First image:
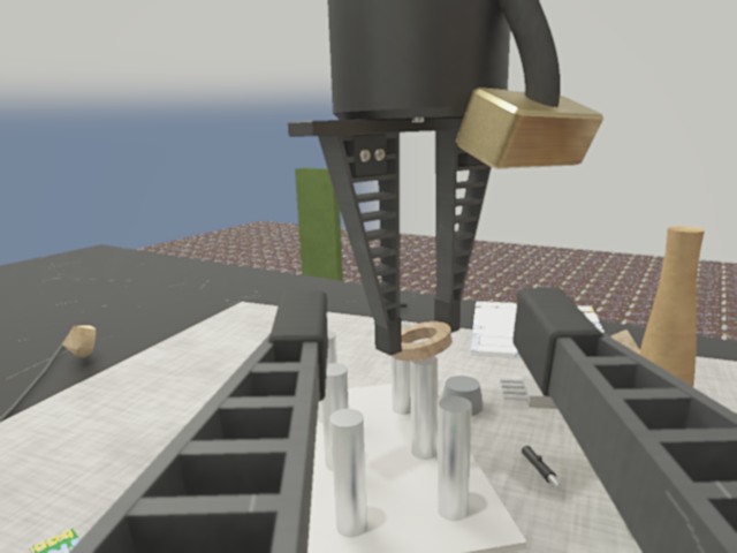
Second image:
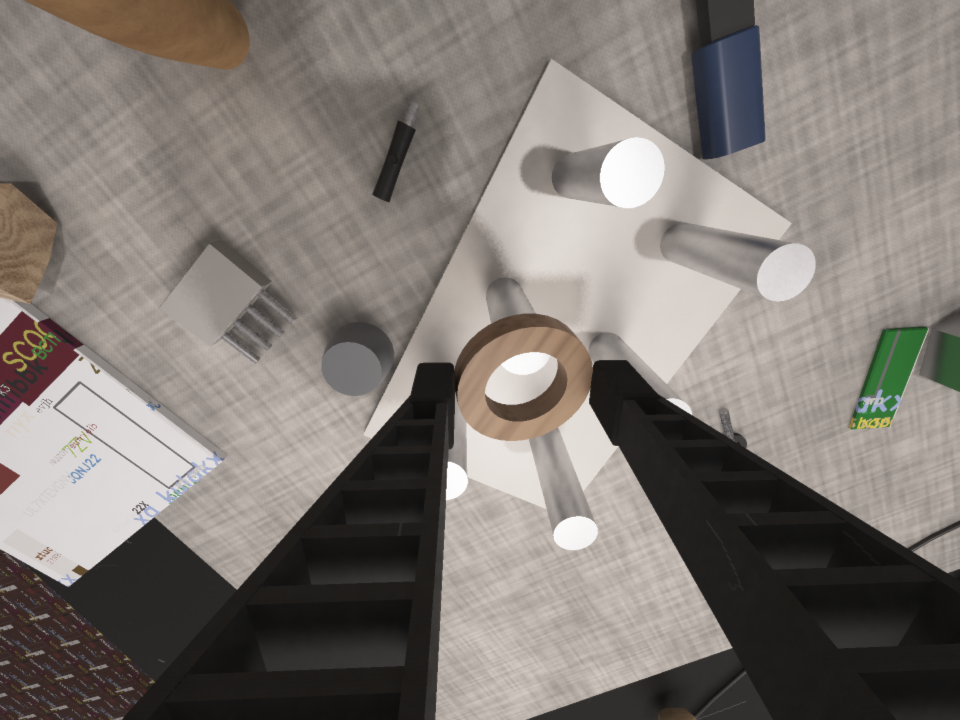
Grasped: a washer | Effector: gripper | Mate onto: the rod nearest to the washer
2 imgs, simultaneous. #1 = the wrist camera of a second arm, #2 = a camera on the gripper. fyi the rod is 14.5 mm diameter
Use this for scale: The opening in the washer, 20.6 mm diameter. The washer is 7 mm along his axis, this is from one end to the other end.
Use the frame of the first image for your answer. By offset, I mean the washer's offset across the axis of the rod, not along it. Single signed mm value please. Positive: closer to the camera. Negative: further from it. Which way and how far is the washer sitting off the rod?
-4.3
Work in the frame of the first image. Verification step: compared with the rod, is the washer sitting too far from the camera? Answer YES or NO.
YES
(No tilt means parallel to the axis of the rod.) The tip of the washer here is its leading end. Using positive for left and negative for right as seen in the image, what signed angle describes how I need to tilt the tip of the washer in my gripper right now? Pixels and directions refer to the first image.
13°
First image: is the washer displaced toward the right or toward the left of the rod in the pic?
toward the left
